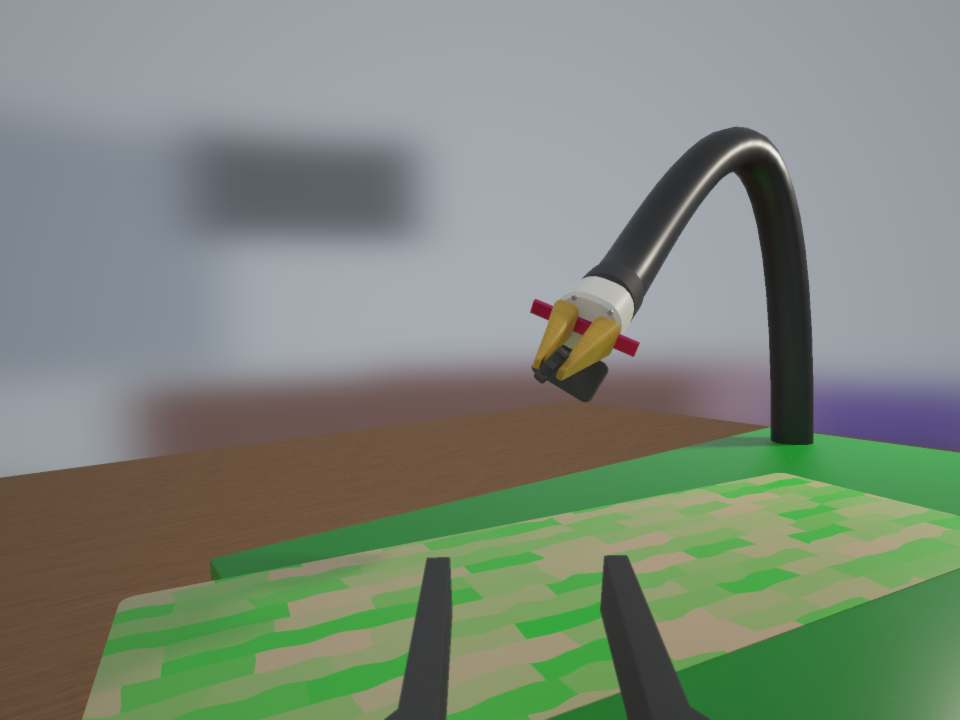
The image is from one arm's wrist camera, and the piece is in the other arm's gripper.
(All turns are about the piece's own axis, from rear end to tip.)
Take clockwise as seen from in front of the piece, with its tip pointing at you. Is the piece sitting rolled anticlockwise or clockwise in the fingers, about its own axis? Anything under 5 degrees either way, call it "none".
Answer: clockwise
